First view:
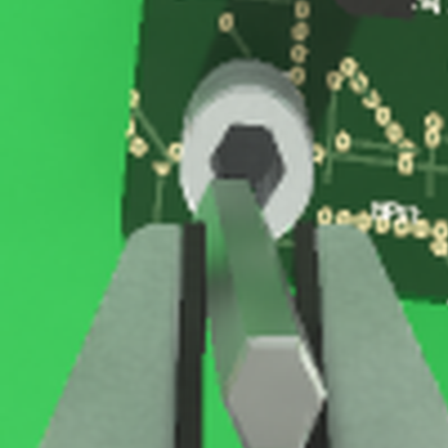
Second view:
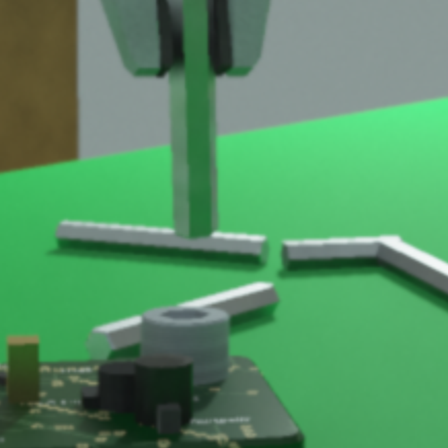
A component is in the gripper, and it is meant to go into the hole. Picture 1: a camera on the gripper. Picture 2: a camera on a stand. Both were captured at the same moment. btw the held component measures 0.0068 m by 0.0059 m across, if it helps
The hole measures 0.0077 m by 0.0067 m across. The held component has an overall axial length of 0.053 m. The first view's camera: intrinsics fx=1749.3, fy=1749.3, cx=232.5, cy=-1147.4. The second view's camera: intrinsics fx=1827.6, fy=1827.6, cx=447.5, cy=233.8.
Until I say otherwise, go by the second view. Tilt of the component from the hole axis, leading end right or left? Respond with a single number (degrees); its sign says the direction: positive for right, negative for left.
2

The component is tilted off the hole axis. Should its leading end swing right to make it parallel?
no

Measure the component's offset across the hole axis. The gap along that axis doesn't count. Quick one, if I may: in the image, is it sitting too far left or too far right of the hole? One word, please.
right

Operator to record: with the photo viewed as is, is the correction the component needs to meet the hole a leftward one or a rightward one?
Leftward

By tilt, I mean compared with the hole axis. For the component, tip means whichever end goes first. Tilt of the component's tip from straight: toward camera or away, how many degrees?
Away, 7°

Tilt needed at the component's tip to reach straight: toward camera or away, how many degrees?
Toward, 7°

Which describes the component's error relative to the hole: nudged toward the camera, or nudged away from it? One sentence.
It's nudged away from the camera.

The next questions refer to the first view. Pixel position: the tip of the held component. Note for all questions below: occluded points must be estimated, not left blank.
[228, 219]

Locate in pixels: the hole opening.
[247, 165]

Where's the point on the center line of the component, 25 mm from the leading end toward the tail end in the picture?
[246, 288]

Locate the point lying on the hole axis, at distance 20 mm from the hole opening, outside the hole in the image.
[249, 244]

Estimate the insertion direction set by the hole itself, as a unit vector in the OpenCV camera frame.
[0.00, 0.36, 0.93]

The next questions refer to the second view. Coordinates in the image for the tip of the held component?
[196, 233]

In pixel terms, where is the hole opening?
[184, 314]

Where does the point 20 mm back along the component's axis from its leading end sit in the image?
[192, 102]

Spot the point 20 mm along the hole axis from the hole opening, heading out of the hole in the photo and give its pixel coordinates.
[185, 181]

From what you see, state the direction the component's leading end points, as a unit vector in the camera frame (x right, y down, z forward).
[-0.02, 0.96, 0.30]

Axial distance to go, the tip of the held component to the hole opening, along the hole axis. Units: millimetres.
12.0 mm

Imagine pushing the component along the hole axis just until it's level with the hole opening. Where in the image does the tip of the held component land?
[196, 312]

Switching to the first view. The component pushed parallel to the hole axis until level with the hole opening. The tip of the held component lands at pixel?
[228, 173]

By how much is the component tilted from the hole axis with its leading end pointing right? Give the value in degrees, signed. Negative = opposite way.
-3

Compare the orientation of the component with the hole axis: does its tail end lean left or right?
right
